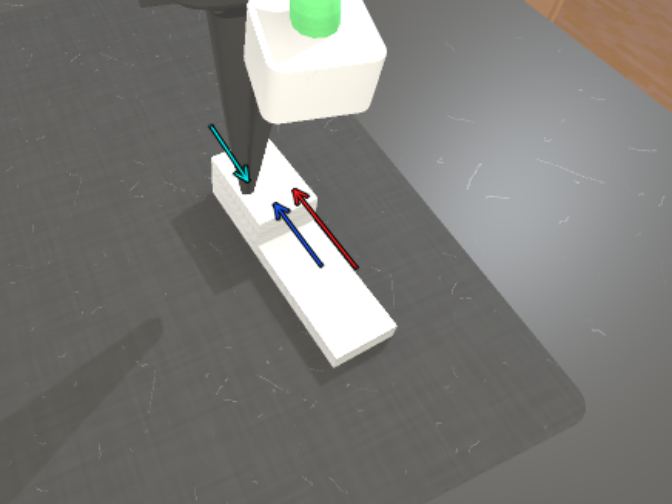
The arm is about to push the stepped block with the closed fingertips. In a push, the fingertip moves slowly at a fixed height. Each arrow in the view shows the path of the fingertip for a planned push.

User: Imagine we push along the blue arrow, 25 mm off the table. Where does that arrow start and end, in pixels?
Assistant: From (321, 265) to (275, 204)

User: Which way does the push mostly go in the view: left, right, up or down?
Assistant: up

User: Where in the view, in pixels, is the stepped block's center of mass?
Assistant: (280, 223)

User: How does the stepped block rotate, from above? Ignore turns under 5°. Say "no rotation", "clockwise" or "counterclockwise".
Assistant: no rotation
